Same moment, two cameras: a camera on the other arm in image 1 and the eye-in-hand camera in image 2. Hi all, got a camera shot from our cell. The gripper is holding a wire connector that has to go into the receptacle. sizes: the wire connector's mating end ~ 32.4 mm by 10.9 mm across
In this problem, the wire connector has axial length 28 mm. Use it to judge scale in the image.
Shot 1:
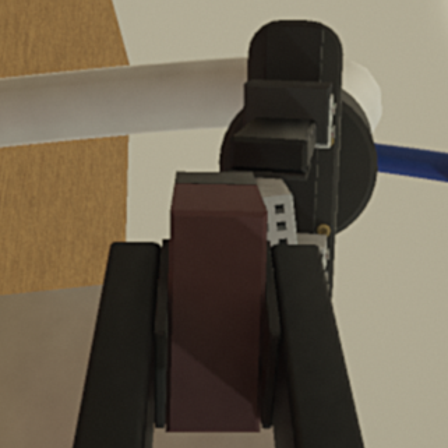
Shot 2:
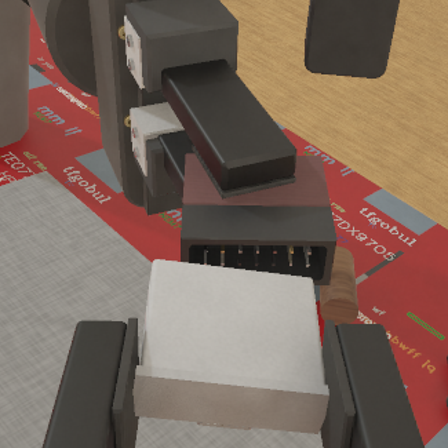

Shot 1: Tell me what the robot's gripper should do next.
Twist the wire connector 8 deg counterclockwise, as seen from its tail end. Shift the wire connector 14 mm left and 11 mm towards the camera. Then guide it straight in.
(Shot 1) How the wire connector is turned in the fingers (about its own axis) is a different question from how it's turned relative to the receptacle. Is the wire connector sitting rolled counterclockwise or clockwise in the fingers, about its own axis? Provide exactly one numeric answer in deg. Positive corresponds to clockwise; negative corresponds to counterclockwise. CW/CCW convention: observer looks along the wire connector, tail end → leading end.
8
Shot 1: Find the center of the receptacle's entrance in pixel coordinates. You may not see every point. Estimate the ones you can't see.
[211, 259]
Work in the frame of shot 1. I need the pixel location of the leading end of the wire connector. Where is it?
[276, 261]
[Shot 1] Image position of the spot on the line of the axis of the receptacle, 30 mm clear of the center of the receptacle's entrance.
[209, 223]
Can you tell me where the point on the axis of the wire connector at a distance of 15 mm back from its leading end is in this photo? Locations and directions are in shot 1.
[270, 244]
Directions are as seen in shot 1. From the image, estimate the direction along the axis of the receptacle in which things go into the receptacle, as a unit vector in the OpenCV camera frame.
[0.05, 0.10, -0.99]
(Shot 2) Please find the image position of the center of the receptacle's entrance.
[257, 262]
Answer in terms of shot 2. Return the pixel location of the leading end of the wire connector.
[229, 286]
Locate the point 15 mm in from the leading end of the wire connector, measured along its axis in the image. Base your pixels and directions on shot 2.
[230, 344]
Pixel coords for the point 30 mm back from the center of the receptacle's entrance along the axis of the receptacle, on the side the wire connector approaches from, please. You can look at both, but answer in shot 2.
[263, 362]
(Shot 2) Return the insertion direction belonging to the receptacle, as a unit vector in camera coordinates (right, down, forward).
[-0.01, -0.61, 0.80]
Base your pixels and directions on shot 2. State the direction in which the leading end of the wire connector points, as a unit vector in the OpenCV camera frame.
[0.00, -0.61, 0.79]
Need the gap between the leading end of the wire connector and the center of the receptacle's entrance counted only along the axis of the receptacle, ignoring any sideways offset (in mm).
24
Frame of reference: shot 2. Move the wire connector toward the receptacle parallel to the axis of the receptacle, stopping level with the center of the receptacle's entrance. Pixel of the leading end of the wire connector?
[228, 211]
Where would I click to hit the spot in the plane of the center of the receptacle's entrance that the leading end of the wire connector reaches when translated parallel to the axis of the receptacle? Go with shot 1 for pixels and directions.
[288, 295]
